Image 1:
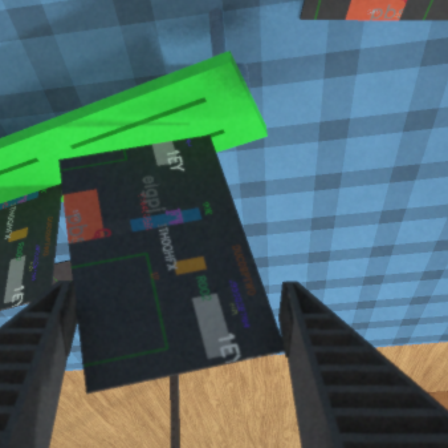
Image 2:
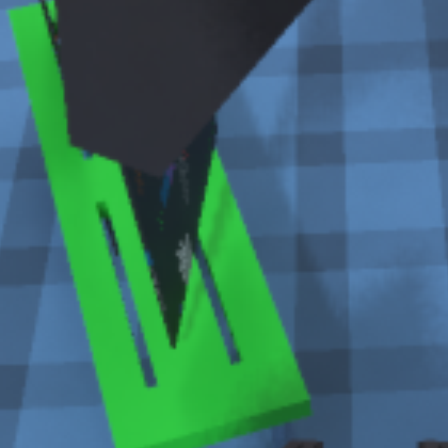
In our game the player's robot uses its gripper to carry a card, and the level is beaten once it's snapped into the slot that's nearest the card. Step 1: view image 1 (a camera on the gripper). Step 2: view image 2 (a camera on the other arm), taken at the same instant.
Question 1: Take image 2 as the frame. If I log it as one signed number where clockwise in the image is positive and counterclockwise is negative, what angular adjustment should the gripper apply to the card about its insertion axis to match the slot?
-24°
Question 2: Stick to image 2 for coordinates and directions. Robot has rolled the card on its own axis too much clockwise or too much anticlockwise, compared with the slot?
clockwise
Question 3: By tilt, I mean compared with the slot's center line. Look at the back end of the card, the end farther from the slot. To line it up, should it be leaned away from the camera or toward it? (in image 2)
Away
